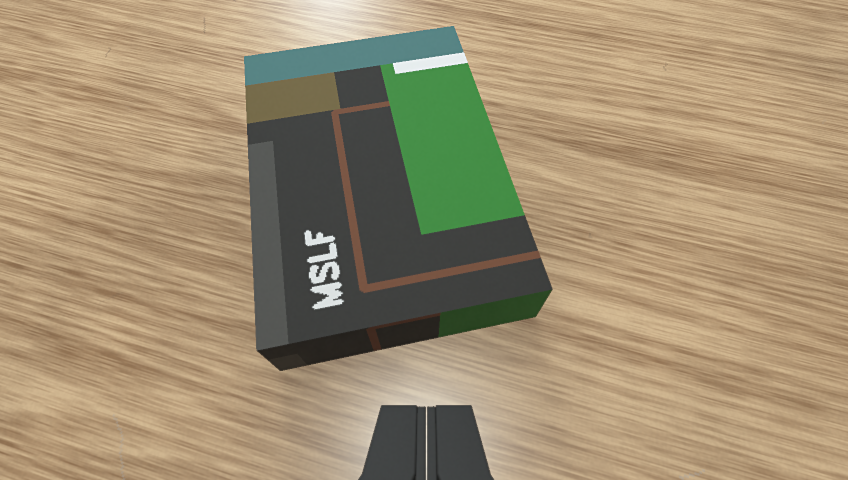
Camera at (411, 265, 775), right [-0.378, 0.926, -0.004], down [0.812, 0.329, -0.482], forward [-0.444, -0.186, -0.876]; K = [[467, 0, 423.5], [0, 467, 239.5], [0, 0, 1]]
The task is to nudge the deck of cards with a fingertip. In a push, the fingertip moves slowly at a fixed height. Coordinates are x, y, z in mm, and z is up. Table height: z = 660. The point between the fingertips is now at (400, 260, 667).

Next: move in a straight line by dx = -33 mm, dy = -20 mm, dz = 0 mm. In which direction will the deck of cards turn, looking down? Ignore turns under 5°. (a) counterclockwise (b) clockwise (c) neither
c

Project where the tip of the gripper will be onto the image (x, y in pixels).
(403, 273)

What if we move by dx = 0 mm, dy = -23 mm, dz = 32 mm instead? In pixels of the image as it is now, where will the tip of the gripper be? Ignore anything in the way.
(295, 352)

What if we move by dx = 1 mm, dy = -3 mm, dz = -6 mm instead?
(411, 434)

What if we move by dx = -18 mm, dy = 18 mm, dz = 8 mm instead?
(539, 379)

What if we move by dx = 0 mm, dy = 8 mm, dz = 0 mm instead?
(462, 448)
